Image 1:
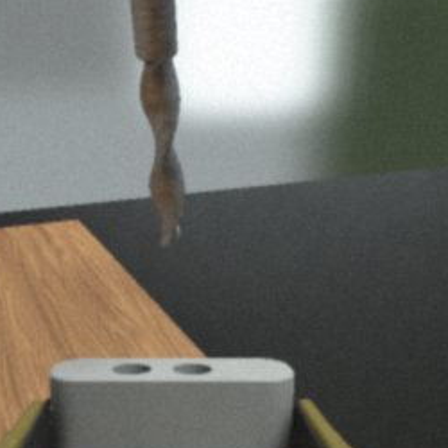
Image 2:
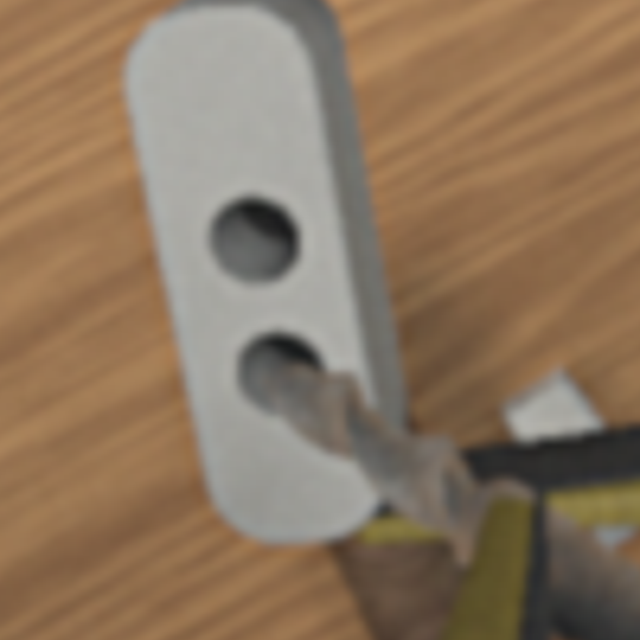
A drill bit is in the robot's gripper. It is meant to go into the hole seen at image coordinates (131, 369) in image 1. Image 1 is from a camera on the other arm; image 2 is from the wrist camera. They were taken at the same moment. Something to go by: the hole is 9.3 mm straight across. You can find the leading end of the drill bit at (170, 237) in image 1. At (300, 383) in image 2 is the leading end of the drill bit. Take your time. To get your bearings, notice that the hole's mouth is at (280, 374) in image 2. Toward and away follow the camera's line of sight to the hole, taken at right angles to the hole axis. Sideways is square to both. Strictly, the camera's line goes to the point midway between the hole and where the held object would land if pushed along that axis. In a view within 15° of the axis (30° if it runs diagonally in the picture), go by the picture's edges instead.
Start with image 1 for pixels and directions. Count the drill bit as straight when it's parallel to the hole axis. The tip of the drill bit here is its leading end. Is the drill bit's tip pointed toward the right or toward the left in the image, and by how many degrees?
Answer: Toward the right, 5°

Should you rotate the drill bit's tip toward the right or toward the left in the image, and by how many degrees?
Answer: Toward the left, 5°

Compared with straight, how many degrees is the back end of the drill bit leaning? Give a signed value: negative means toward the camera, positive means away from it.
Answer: -31°

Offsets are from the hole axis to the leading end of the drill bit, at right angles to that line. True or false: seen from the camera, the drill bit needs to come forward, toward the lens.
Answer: False

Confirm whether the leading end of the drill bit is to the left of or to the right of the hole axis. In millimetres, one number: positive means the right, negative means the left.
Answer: 8.8
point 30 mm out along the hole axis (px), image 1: (129, 238)
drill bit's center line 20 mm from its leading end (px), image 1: (163, 145)
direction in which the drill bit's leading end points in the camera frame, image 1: [0.06, 0.69, 0.72]
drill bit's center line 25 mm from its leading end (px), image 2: (428, 477)
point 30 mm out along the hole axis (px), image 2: (225, 488)
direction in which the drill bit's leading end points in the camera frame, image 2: [-0.51, -0.28, 0.81]
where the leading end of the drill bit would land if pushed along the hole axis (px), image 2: (348, 278)
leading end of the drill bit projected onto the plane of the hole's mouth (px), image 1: (170, 379)

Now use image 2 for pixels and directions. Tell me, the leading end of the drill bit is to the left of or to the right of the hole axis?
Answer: right

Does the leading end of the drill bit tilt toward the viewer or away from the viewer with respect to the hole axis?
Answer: away
